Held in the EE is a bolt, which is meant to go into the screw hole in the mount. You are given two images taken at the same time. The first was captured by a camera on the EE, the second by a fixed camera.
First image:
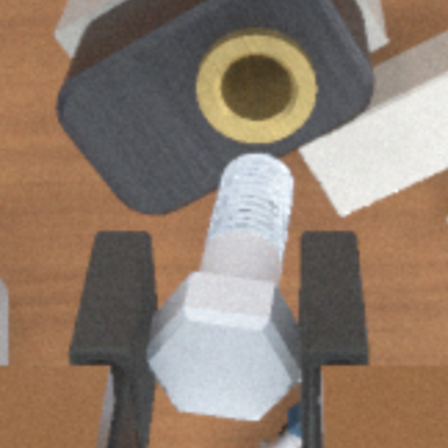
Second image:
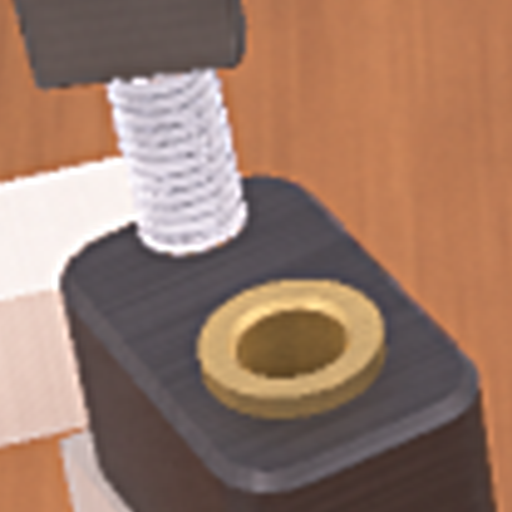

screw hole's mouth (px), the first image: [256, 91]
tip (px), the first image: [258, 182]
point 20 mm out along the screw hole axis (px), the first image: [253, 147]
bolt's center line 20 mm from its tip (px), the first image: [243, 256]
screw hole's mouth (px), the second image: [290, 337]
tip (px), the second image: [193, 225]
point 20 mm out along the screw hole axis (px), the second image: [266, 192]
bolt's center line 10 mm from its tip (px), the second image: [176, 146]
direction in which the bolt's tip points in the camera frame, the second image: [0.16, 0.78, 0.61]
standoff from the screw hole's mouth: 16.6 mm
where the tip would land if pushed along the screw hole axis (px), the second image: [215, 345]
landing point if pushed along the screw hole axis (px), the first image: [259, 134]

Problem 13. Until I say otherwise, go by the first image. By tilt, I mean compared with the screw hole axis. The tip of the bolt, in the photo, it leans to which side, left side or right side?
right

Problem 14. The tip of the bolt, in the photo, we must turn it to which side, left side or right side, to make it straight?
left

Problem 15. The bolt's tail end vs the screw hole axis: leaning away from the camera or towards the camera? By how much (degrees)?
3 deg away

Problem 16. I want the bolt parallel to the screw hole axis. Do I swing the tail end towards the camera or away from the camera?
towards

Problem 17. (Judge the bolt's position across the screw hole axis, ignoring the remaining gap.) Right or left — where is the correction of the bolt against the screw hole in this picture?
Left

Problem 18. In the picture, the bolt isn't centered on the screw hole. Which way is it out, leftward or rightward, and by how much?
Rightward, 0.9 mm

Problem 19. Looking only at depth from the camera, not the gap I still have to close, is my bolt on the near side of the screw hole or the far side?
It's on the far side.

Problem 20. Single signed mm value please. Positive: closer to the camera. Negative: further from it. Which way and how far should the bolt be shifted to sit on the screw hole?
8.3

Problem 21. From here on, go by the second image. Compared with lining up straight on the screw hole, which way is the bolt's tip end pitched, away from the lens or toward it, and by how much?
Toward the lens, 6°
